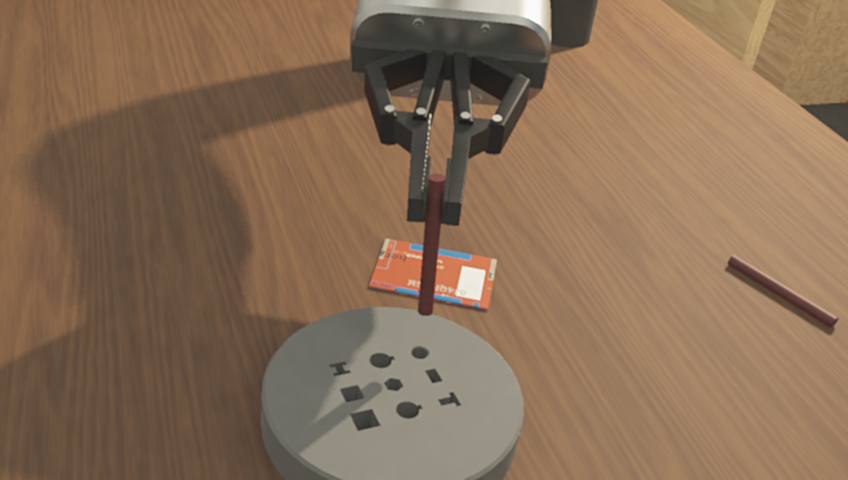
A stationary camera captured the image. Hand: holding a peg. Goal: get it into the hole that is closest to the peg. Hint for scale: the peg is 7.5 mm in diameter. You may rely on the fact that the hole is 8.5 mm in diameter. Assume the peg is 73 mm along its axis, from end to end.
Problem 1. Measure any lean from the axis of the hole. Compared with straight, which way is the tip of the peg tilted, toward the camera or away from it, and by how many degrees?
Toward the camera, 3°

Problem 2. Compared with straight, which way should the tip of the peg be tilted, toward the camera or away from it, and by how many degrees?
Away from the camera, 3°

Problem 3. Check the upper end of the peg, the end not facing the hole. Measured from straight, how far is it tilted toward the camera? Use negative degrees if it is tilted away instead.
-3°

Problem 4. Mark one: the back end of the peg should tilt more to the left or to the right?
right
